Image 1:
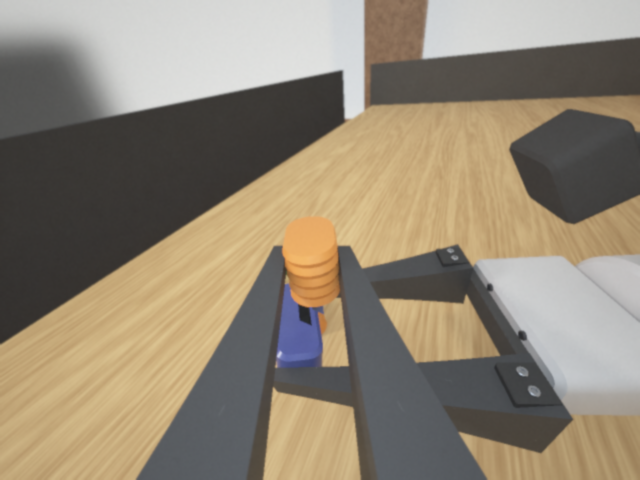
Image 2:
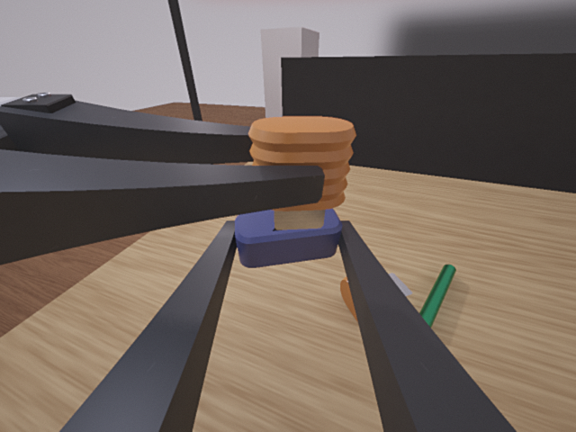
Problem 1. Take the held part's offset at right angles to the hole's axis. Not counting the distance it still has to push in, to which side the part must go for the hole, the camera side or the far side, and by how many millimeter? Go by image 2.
To the far side, 8.0 mm.

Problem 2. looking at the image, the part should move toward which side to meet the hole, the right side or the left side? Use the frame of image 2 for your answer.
the left side

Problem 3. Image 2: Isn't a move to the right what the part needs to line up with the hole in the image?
No

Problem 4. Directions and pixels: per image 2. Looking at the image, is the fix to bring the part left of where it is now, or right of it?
The fix is to bring it left.

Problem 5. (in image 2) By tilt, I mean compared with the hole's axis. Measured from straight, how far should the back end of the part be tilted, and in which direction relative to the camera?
6°, toward the camera

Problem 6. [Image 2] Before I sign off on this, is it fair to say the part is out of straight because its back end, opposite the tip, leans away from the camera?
Yes

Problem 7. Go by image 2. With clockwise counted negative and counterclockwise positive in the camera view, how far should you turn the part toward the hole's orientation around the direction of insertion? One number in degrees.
+6°
